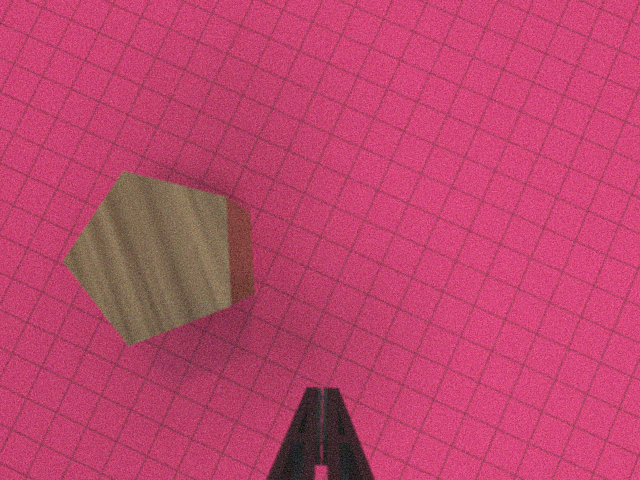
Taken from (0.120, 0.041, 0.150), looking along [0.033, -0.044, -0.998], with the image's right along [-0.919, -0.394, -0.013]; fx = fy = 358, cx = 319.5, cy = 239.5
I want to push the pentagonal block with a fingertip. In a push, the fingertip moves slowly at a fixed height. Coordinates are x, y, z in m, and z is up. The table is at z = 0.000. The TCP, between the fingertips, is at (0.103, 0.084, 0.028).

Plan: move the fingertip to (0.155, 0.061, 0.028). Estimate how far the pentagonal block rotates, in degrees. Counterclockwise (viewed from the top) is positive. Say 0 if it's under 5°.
9

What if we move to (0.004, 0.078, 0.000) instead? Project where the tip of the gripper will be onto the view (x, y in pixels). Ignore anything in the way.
(553, 459)
